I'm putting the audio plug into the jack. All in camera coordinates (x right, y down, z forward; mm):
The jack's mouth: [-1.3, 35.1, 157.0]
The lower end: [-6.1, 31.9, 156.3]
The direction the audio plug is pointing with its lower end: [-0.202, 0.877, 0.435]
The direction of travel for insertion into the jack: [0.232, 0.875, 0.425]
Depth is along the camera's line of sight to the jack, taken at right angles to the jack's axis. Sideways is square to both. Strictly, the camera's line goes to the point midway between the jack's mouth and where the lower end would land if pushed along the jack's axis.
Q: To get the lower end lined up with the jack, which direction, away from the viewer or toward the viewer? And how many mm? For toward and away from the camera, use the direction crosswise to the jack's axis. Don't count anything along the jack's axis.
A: 2 mm toward
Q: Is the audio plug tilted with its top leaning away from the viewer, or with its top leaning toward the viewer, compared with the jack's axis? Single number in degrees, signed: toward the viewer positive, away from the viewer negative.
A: +6
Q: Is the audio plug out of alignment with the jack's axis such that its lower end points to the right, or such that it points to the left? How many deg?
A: 24° left
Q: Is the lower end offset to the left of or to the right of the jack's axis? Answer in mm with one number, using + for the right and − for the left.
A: -4
